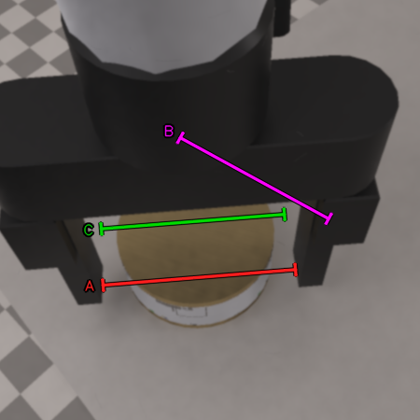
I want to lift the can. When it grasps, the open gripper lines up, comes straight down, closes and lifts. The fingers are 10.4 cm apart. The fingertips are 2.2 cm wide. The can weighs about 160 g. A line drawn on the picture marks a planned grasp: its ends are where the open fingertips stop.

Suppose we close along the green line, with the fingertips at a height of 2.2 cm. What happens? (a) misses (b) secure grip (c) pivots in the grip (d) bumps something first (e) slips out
b
